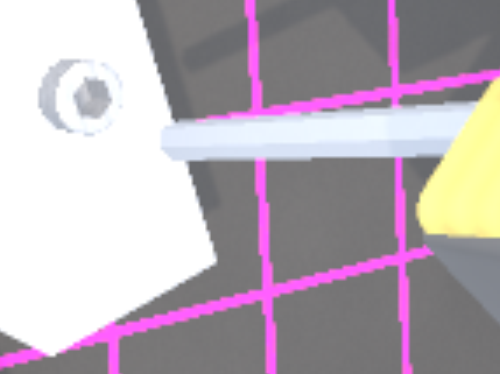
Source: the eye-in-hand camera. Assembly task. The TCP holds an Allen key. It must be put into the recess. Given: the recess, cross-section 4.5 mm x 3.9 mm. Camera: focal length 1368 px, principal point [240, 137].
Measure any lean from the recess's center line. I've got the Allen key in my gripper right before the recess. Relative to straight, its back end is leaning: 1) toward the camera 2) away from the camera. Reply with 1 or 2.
1
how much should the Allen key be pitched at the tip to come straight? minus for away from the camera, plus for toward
+4.8°
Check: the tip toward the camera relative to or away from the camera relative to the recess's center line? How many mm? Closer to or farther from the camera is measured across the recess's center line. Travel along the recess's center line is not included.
Away, 2 mm
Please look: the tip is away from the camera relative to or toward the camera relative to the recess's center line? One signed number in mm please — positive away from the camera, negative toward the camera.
2
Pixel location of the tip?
[173, 141]
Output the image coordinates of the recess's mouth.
[92, 98]
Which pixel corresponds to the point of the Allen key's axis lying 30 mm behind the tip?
[372, 132]
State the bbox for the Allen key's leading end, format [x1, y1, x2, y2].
[157, 122, 188, 159]
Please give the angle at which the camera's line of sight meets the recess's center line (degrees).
29.7°
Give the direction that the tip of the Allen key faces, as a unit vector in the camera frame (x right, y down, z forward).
[-0.53, 0.02, 0.85]
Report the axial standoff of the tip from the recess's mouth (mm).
13 mm
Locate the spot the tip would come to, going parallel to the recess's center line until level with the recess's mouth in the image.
[101, 126]
